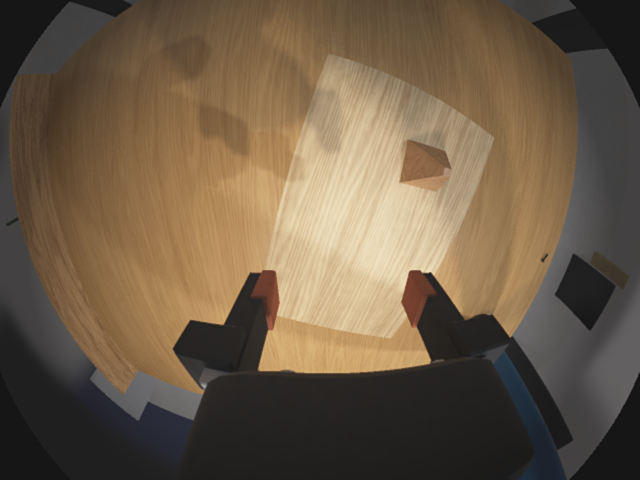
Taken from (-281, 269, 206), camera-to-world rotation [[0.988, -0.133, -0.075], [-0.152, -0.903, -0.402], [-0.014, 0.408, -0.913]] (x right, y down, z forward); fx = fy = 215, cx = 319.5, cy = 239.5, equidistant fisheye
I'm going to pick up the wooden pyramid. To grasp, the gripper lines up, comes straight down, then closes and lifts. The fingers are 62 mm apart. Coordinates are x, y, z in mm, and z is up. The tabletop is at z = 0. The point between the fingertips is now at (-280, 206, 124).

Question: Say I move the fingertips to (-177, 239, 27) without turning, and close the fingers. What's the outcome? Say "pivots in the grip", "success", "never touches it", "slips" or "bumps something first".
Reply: success

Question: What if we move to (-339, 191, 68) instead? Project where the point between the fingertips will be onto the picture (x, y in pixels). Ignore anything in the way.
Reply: (263, 268)

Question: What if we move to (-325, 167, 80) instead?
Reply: (284, 301)

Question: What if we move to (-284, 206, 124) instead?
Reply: (336, 289)

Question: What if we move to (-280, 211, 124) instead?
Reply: (342, 281)

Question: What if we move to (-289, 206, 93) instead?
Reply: (324, 260)

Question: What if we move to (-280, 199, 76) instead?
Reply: (338, 255)

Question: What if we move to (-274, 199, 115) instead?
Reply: (356, 287)

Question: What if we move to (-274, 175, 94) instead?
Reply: (353, 297)
